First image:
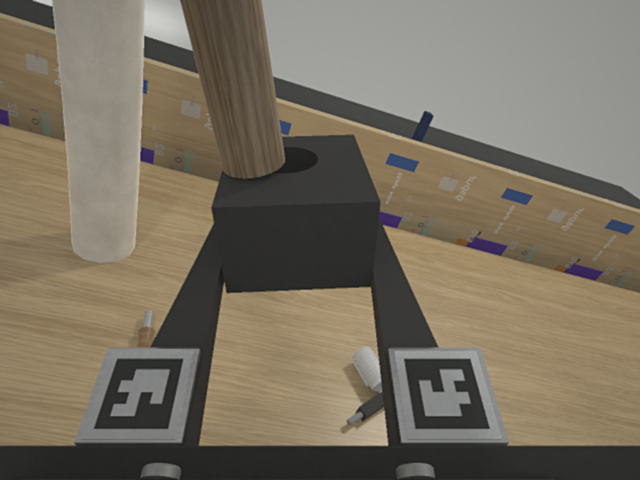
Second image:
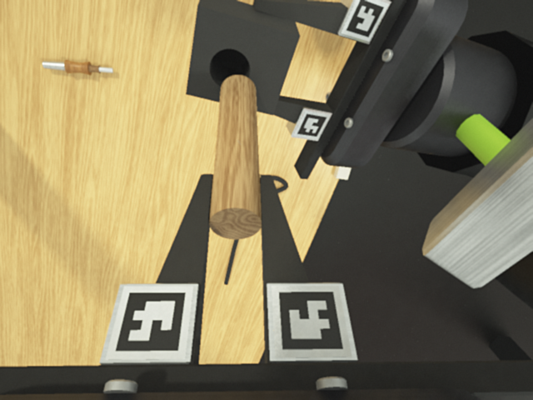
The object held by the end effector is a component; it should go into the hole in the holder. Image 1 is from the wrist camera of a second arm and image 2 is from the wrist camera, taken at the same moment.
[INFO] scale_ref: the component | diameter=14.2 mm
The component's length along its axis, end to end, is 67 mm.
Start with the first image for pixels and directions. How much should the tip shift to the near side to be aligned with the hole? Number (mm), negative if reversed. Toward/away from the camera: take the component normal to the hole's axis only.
-4.6
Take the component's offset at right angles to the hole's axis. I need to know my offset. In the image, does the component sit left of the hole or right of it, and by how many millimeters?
Left of it, 7.3 mm
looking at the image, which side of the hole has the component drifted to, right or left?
left
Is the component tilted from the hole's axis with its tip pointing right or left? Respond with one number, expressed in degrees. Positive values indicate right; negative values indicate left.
5
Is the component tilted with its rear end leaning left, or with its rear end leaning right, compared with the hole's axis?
left
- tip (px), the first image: (254, 163)
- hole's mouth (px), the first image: (285, 159)
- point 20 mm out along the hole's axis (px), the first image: (280, 70)
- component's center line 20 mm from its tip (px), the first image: (235, 69)
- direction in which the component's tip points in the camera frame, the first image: [0.10, 0.79, 0.61]
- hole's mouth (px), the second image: (229, 69)
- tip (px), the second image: (238, 91)
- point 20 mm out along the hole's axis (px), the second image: (227, 93)
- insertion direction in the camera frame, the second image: [-0.02, -0.70, 0.72]
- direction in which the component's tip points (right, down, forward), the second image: [-0.03, -0.76, 0.65]
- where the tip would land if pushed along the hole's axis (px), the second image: (238, 89)
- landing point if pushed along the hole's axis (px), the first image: (254, 169)
